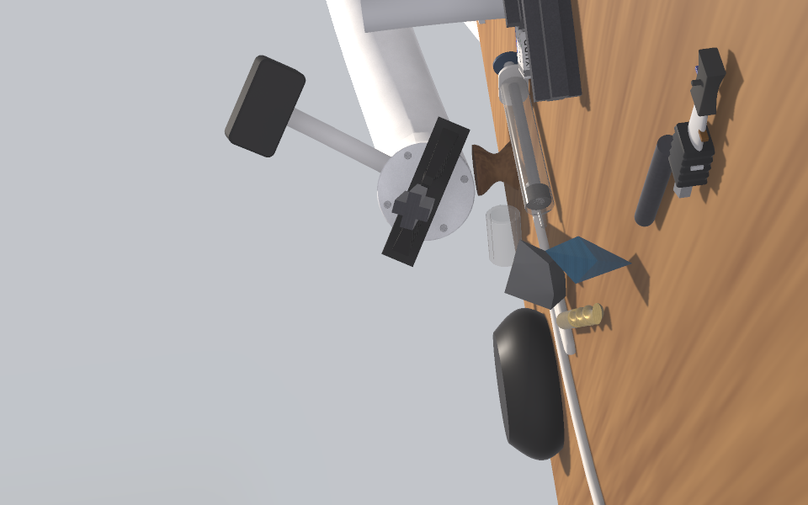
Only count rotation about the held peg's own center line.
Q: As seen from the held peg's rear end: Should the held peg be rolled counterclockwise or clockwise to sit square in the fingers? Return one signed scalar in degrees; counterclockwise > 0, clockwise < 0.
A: +8
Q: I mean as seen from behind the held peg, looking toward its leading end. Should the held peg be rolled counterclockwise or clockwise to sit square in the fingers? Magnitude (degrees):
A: Counterclockwise, 8°
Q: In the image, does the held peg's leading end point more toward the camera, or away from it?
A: Toward
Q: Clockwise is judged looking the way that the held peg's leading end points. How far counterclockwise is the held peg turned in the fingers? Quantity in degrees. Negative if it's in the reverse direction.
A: -8
